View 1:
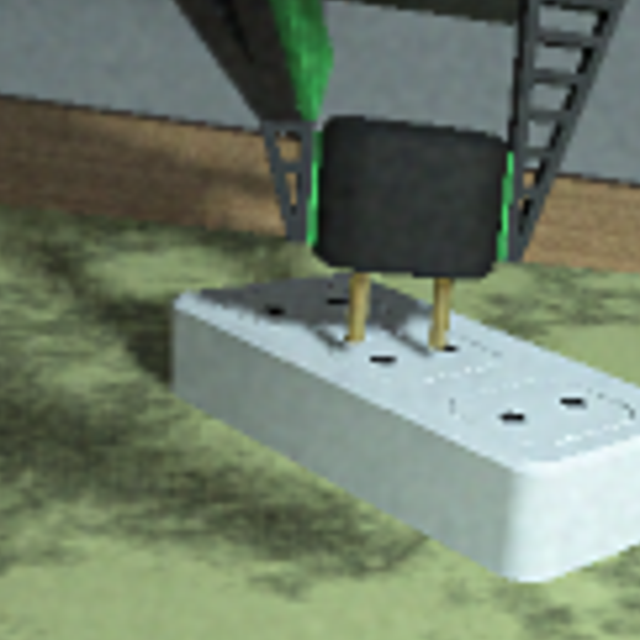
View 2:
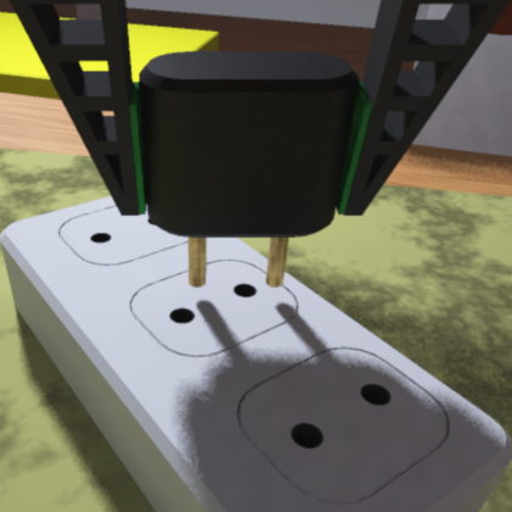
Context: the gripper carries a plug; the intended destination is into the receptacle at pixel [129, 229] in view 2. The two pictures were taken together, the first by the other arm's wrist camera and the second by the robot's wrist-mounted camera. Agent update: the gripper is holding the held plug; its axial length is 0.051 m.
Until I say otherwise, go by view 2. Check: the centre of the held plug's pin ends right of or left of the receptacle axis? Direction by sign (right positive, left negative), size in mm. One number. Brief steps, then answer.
Tip at [235, 283], receptacle at [129, 229]
Gap along the axis ≈ 3.3 mm
Pushed straight in, it lands at [234, 294]
Its miss has a component of 104.4 px right
Scale that way ≈ 3.67 px/mm
Offset = 104.4 / 3.67 = 28.4 mm
So: 28.4

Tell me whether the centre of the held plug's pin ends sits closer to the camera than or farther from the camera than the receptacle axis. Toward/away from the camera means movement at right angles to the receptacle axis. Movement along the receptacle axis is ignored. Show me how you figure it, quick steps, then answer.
View 2: tip at [235, 283], receptacle at [129, 229]
View 1: tip at [396, 344], receptacle at [543, 410]
Let g be the gap along the axis, d the offset away from view 2's camera, and s the offset to the right in view 2
s ≈ 28.5 mm
In view 2 it looks -14.4 mm out along the axis: 0.87 g + 0.49 d - 0.05 s = -14.4
In view 1 it looks 11.4 mm out along the axis: 0.94 g - 0.34 d - 0.09 s = 11.4
Solving: g = 3.2 mm, d = -32.2 mm
So: Closer

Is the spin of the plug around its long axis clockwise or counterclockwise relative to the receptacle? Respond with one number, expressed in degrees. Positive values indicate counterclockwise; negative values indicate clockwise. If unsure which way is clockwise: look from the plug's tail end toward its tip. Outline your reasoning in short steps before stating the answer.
Across its tip, its midline runs from [188, 283] to [282, 283]
Matched to the receptacle, that would run from [197, 300] to [271, 268]
So it's rolled about 34° clockwise
So: -34

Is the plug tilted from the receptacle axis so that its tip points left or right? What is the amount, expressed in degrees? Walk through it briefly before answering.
Tip at [235, 283]
50 mm back along its center line: [248, 69]
If it were straight, that would be at [253, 68]
The difference has a component of 6.1 px left
At about 5.28 px/mm, that's 6.1 / 5.28 = 1.2 mm
Its tail end leans asin(1.2 / 50) = 1° that way, so its tip points right
So: 1 degree right
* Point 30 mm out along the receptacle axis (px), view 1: [559, 279]
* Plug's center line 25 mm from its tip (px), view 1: [406, 240]
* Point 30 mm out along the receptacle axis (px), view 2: [124, 127]
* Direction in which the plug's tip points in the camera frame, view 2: [0.00, 0.77, 0.64]
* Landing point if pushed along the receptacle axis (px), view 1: [395, 357]
